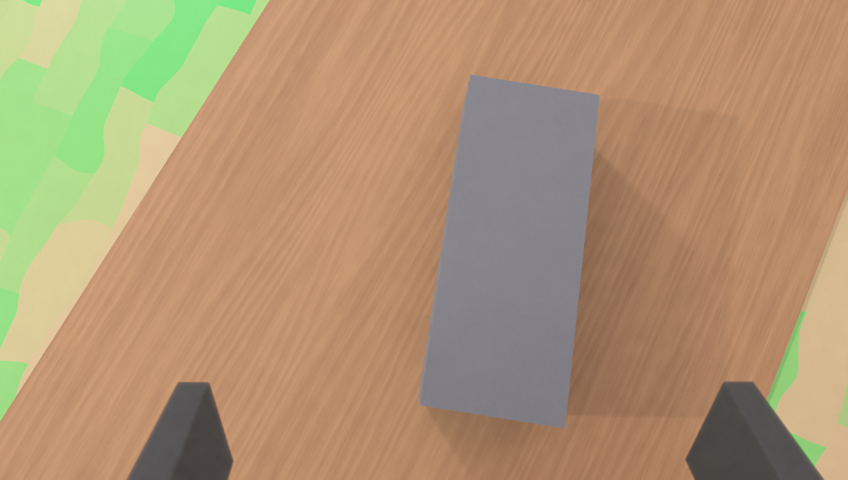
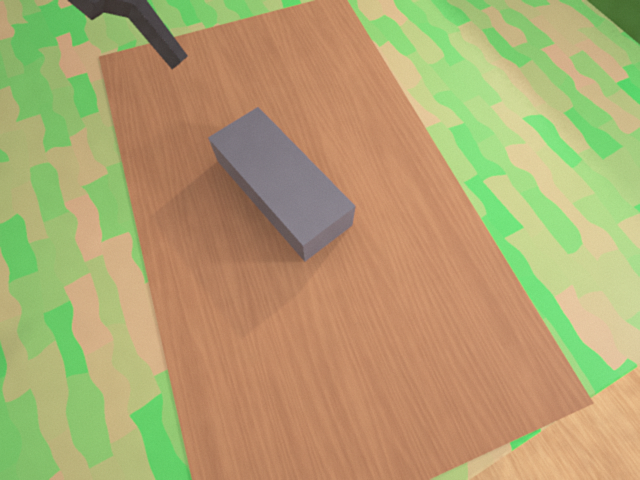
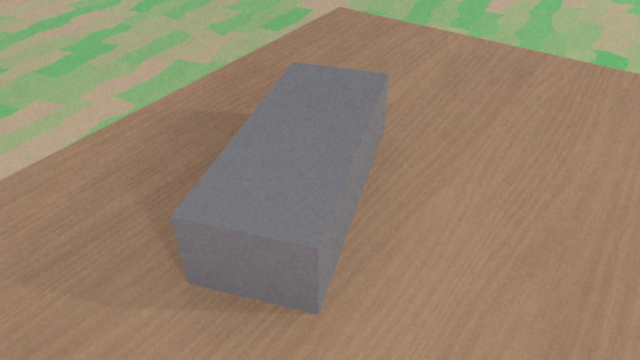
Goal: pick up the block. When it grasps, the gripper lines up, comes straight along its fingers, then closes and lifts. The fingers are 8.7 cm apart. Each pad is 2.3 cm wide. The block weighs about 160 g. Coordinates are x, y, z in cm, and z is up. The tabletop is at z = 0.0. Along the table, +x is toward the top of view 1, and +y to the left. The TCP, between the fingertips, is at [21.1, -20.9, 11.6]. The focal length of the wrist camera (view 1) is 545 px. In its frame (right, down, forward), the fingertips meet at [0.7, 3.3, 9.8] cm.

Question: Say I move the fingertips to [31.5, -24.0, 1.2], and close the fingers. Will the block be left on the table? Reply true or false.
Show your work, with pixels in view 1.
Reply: Open fingertips: [405, 114] and [621, 116]
Their height above the table: 1.2 cm
Way in: clear.
The fingers overlap it by 3.8 cm from their tips.
Width at the pads: 5.3 cm
Once gripped, the pads press on it head-on.
Weight: about 160 g
Center of mass: [506, 248]
The pads can hold that.
Answer: false
